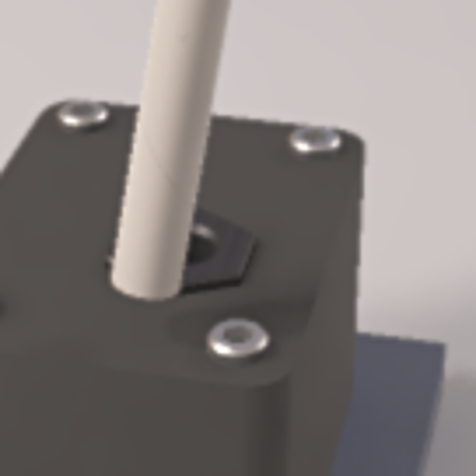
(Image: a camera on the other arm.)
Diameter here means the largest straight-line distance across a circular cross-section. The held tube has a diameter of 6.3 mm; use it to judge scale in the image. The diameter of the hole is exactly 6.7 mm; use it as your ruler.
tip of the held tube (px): (145, 282)
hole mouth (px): (182, 244)
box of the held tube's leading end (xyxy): [112, 266, 179, 299]
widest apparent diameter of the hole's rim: 67 px
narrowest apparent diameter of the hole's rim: 35 px
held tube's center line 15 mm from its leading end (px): (171, 133)
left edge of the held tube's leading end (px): (111, 277)
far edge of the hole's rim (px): (181, 226)
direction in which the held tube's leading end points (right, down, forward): [-0.17, 0.90, 0.41]
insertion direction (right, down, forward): [-0.01, 0.86, 0.51]
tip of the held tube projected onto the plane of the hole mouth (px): (146, 319)

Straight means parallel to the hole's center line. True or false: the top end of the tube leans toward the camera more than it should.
False

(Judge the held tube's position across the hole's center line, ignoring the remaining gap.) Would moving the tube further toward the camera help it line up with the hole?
No

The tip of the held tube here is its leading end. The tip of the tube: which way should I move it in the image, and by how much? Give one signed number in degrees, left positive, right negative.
-10°

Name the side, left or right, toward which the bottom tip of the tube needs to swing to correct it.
right

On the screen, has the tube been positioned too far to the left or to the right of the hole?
It has been positioned too far to the left.

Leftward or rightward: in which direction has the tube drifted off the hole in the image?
Leftward
